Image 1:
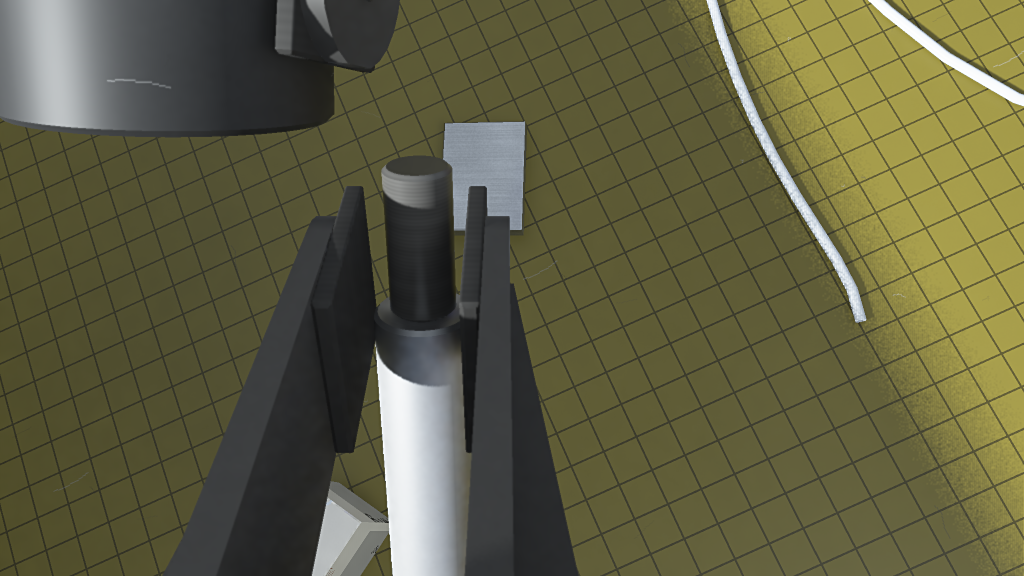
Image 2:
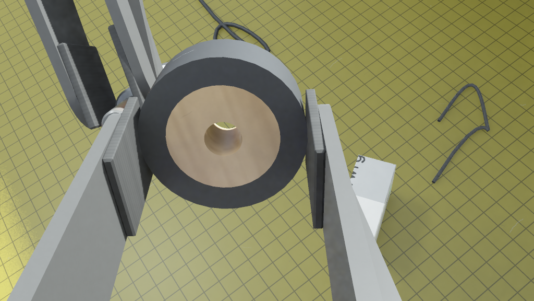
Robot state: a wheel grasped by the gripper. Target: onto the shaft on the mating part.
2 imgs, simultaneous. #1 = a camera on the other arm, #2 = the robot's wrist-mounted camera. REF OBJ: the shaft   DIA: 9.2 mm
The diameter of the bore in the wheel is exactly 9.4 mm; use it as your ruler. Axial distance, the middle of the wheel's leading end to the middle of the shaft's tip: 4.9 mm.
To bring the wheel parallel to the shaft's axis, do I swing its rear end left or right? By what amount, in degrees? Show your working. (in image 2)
Leading end at (227, 113)
10 mm back along its center line: (224, 129)
If it were straight, that would be at (224, 122)
The difference has a component of 0.4 px right
At about 3.9 px/mm, that's 0.4 / 3.9 = 0.1 mm
Its rear end leans asin(0.1 / 10) = 1° that way, so its leading end points left
=> Left, 1 degree
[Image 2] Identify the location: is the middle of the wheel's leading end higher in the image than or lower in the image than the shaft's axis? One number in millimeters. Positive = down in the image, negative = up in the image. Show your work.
Leading end at (227, 113), shaft at (116, 126)
Gap along the axis ≈ 4.9 mm
Pushed straight on, it lands at (229, 108)
Its miss has a component of 17.3 px up in the image
Scale that way ≈ 3.4 px/mm
Offset = 17.3 / 3.4 = 5.1 mm
=> -5.1
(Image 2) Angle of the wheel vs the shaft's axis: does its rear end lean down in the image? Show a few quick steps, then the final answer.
Leading end at (227, 113)
10 mm back along its center line: (224, 129)
If it were straight, that would be at (224, 122)
The difference has a component of 6.5 px down in the image
At about 3.77 px/mm, that's 6.5 / 3.77 = 1.7 mm
Its rear end leans asin(1.7 / 10) = 10° that way, so its leading end points up in the image
=> Yes
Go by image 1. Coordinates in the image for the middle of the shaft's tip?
(416, 165)
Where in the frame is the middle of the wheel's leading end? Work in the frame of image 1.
(173, 115)
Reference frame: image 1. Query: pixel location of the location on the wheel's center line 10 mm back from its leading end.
(169, 37)
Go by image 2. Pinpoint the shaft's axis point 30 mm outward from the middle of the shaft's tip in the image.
(77, 161)
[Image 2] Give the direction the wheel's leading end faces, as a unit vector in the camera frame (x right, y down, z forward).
[-0.01, -0.48, 0.88]
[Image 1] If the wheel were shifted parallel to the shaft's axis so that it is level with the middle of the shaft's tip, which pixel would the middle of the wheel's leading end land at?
(179, 150)
